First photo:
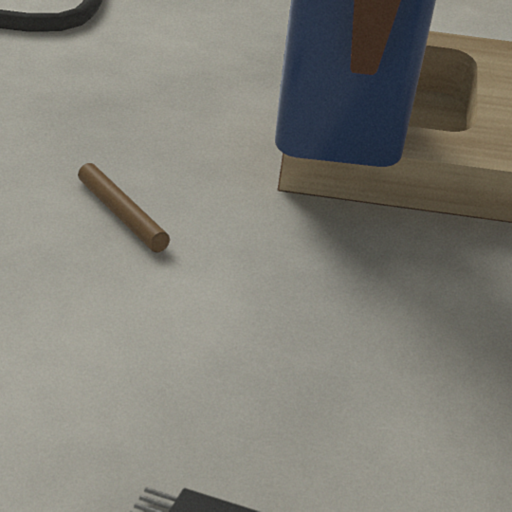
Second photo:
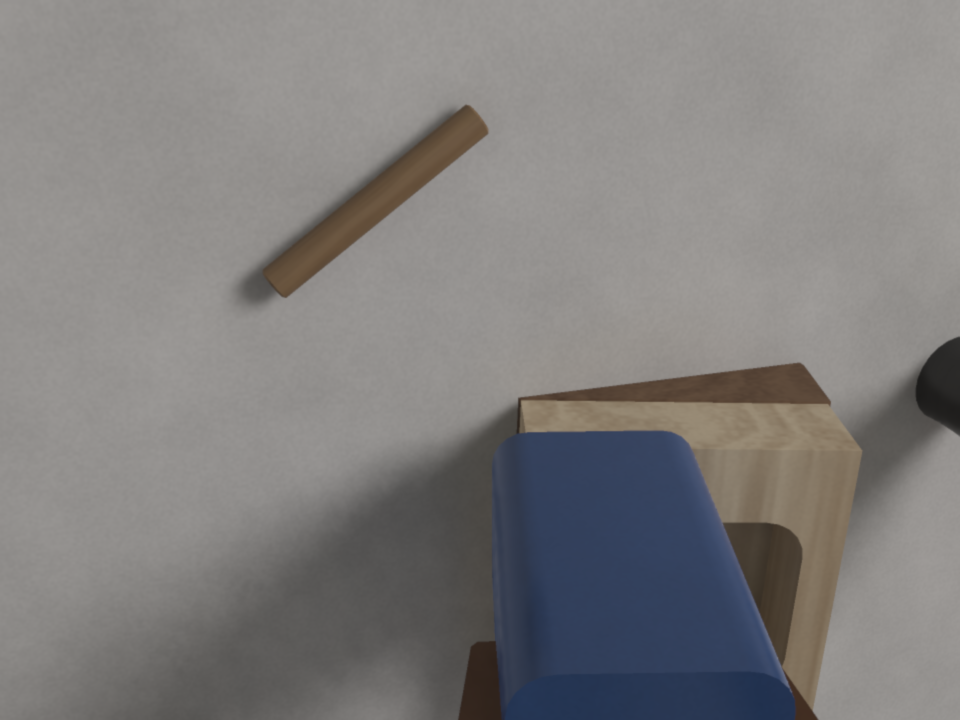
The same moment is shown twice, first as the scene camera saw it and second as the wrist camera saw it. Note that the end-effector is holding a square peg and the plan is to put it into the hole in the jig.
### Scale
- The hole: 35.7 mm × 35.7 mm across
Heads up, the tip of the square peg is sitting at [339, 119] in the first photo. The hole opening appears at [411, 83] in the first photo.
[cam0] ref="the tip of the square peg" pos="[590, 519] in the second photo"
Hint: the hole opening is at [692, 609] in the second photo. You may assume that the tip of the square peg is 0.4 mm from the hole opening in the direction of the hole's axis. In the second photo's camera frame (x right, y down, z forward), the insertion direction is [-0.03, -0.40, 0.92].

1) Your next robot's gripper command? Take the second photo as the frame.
Move the square peg 12.4 mm right and 23.6 mm away from the camera. Then push it straight in.

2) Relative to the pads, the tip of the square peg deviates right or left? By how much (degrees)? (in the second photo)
Right, 0.7 degrees
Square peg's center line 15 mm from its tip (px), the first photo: [347, 75]
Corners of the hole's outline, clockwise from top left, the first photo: [351, 35], [477, 51], [477, 135], [342, 117]
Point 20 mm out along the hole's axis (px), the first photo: [424, 24]
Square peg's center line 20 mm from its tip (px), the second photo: [605, 590]
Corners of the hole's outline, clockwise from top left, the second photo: [598, 521], [808, 523], [779, 690], [584, 689]
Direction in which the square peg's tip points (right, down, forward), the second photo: [-0.02, -0.40, 0.92]
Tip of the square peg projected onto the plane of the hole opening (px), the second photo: [590, 518]
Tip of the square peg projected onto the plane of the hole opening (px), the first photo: [339, 120]

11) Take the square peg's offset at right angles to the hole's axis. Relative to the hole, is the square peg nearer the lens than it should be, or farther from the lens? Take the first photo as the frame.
Nearer

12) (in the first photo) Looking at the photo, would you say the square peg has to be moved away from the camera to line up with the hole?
Yes
